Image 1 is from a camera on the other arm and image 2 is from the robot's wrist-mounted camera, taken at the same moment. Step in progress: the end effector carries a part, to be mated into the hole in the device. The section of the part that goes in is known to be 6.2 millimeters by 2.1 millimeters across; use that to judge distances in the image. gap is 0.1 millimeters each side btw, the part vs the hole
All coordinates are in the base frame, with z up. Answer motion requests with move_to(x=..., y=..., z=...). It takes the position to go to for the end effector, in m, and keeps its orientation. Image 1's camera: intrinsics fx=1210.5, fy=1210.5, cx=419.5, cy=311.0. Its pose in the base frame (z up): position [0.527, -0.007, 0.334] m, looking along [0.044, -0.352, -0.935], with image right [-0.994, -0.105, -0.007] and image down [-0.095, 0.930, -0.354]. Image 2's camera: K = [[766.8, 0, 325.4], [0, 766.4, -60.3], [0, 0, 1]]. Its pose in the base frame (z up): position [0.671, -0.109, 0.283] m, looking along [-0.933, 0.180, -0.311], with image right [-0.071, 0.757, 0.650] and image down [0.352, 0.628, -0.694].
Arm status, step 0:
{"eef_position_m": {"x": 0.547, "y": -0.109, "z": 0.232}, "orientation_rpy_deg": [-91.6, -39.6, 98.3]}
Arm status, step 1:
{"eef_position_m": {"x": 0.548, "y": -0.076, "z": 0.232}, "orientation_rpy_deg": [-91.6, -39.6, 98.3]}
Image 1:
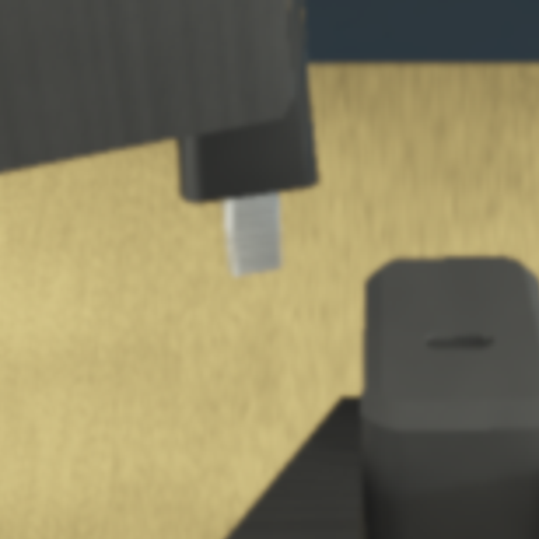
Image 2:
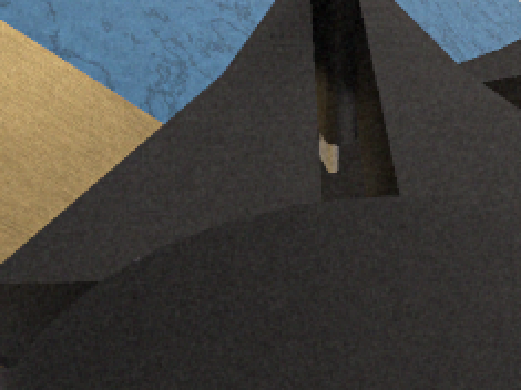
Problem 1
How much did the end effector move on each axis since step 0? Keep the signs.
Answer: {"x": 0.001, "y": 0.033, "z": 0.000}
